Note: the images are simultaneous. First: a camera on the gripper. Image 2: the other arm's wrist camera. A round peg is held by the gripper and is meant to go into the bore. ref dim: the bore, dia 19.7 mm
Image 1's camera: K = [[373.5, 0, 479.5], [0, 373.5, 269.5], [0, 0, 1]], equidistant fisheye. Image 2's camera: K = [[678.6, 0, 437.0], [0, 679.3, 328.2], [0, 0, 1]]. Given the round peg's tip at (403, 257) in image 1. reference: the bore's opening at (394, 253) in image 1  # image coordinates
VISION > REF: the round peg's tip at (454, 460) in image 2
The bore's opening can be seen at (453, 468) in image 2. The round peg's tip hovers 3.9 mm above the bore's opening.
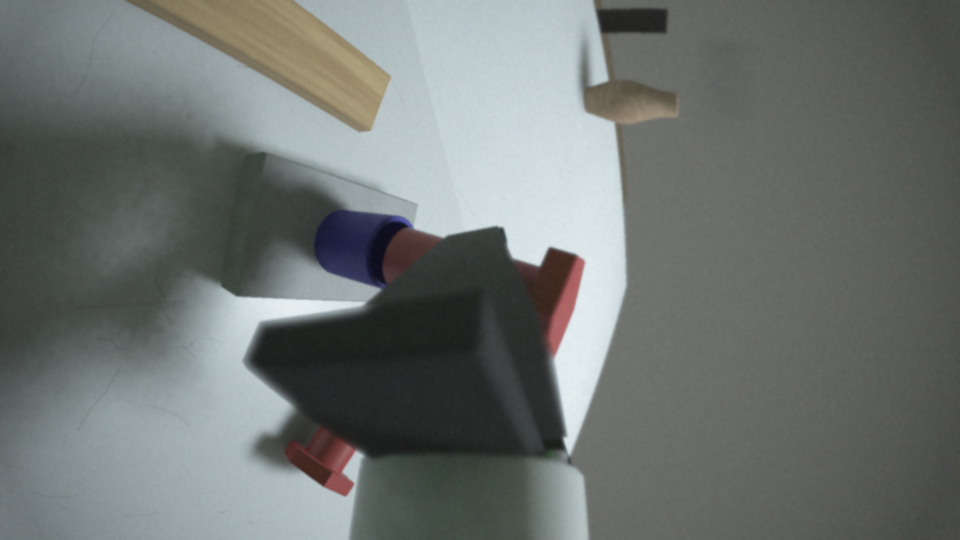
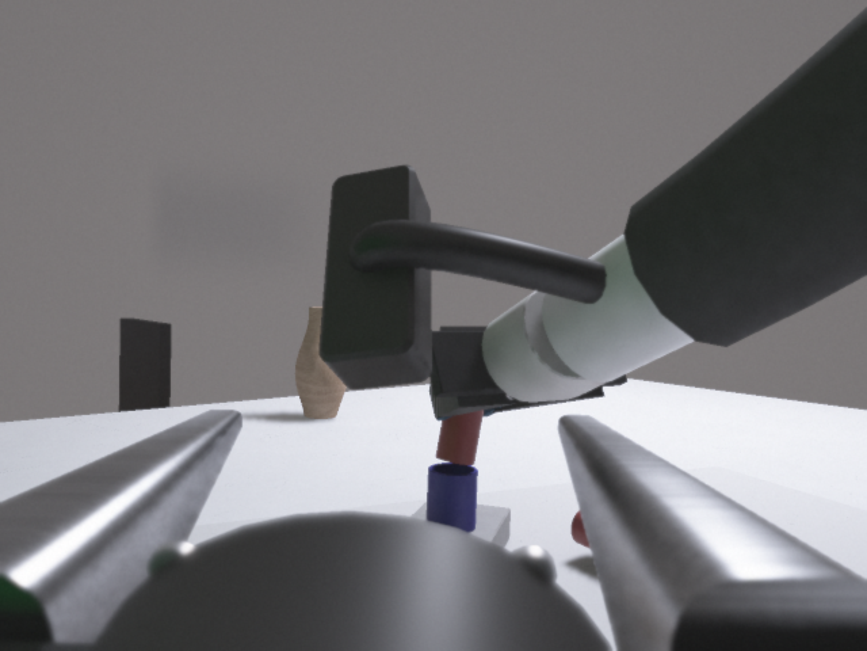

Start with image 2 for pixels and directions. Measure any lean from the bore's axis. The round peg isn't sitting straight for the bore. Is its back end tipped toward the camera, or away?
Away
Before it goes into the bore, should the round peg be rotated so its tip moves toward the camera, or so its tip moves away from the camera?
It should be rotated so its tip moves away from the camera.
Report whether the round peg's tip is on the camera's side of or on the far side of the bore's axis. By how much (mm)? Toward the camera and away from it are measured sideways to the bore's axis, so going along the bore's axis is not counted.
0.3 mm to the camera's side
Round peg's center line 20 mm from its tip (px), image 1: (461, 277)
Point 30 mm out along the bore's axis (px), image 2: (455, 403)
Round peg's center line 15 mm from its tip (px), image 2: (460, 427)
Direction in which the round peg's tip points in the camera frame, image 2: [-0.18, 0.98, -0.04]
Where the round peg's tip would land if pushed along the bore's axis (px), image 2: (454, 468)
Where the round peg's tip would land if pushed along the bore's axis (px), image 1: (393, 255)
